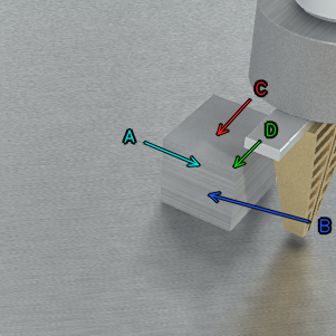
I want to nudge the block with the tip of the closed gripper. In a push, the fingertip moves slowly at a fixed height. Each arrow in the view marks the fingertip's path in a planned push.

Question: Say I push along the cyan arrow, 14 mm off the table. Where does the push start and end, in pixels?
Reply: From [144, 142] to [198, 164]

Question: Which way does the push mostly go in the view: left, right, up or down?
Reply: right

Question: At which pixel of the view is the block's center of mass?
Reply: [221, 161]

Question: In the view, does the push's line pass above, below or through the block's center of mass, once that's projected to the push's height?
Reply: Through it

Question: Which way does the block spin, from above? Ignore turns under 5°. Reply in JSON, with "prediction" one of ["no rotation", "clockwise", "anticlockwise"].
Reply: {"prediction": "no rotation"}
